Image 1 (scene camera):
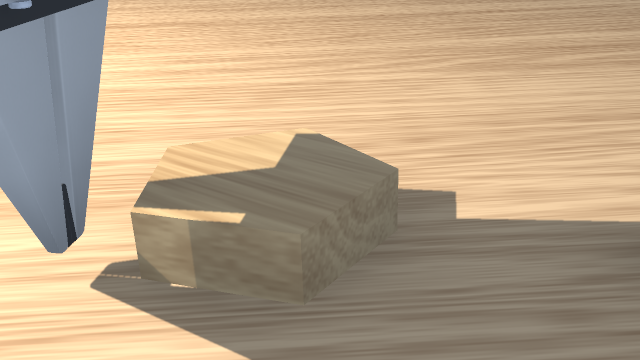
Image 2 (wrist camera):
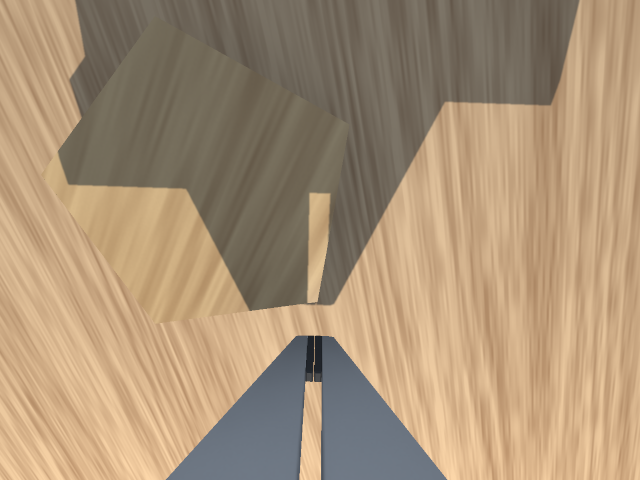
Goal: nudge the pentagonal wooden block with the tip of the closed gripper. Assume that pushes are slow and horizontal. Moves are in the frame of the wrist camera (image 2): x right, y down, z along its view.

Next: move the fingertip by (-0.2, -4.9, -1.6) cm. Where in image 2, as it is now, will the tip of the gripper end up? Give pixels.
(307, 203)

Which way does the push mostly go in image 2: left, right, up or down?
up

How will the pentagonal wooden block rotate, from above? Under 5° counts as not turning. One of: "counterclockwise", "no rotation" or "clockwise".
counterclockwise
